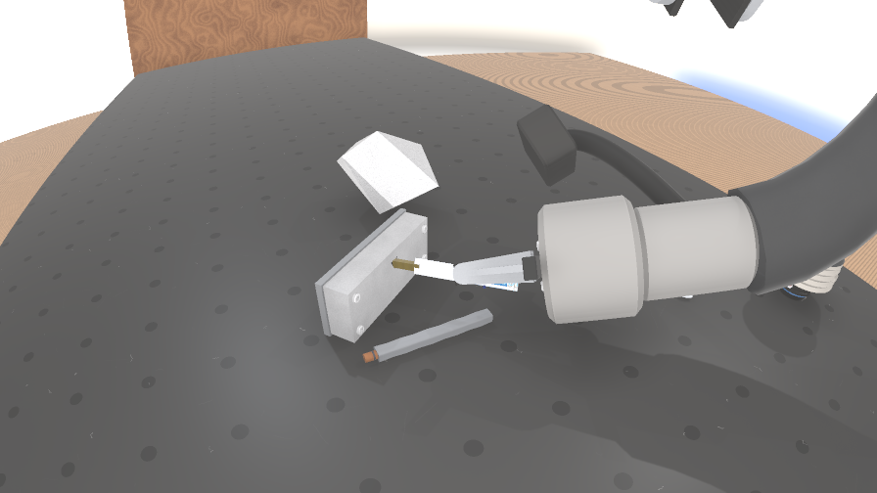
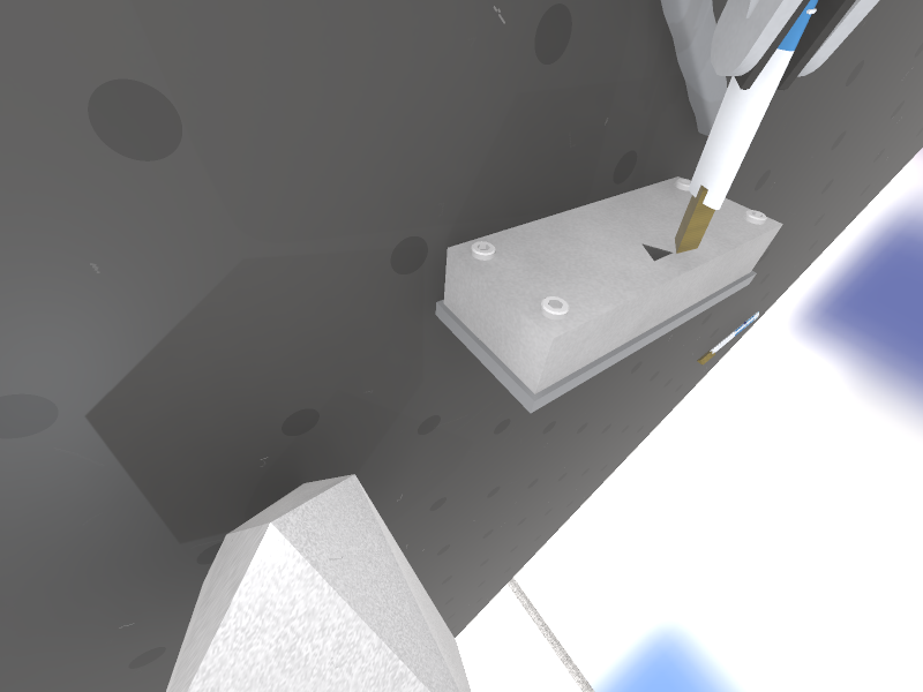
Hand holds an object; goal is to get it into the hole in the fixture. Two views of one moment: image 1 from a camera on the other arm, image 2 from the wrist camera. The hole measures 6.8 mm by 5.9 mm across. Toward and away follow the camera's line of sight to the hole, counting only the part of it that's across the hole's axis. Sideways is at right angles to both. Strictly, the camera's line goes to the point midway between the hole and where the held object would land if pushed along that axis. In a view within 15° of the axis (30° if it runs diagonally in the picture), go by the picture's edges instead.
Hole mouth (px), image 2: (656, 252)
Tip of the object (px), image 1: (393, 262)

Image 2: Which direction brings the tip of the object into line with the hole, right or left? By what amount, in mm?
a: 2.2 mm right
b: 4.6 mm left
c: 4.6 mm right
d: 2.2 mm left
b

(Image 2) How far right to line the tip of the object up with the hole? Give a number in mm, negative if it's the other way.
-4.6

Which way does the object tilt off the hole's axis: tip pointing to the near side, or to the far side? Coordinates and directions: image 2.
Far side

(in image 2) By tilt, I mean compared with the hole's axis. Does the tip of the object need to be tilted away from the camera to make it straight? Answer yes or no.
no
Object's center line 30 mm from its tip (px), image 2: (742, 106)
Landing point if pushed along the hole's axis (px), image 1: (390, 261)
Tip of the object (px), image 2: (682, 247)
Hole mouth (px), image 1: (394, 262)

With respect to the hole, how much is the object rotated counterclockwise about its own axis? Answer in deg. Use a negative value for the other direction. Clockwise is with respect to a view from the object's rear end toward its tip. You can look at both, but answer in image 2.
-19

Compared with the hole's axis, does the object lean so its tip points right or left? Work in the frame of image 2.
Right
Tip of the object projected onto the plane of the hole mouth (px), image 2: (678, 255)
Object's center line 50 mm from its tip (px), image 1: (482, 277)
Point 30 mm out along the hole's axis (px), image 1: (442, 276)
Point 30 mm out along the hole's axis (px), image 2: (723, 110)
